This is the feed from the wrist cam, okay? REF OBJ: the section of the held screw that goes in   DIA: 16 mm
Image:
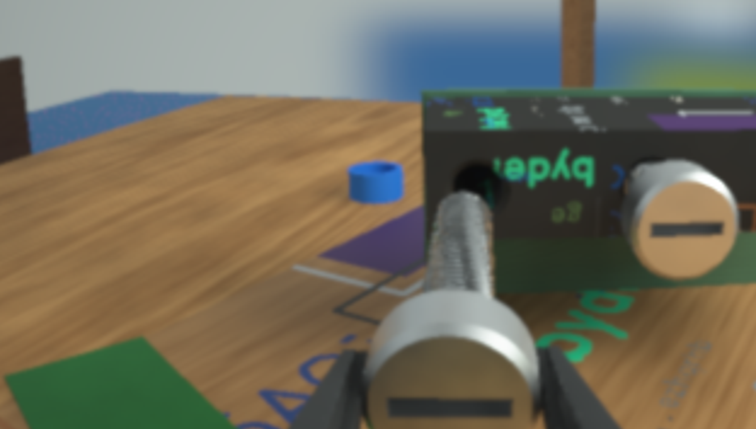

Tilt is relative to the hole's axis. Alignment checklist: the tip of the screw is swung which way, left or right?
right
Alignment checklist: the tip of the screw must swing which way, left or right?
left
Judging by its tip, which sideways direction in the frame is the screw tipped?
Right
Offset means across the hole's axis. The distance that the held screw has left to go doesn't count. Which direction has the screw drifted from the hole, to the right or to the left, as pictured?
It has drifted to the left.
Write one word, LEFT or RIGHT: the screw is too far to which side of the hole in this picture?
LEFT
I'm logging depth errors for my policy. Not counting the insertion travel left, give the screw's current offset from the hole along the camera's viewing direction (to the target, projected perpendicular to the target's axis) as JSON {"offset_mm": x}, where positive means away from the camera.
{"offset_mm": 1.3}
